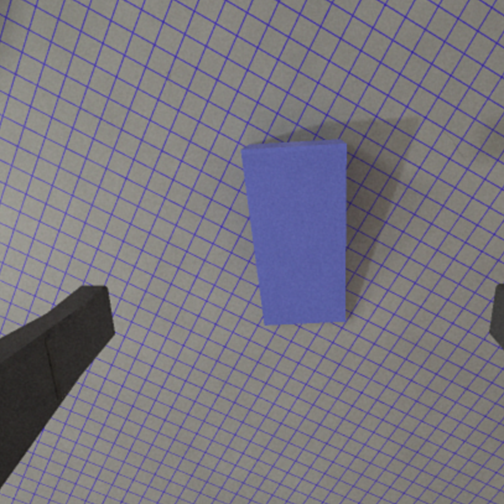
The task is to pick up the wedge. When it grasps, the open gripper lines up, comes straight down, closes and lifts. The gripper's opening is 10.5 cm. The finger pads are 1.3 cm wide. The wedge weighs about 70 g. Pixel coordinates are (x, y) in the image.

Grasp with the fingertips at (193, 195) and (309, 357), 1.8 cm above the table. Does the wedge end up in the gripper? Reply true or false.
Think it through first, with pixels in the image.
Way in: clear.
Between the pads: nothing. They close 0.3 cm short of it.
Answer: false
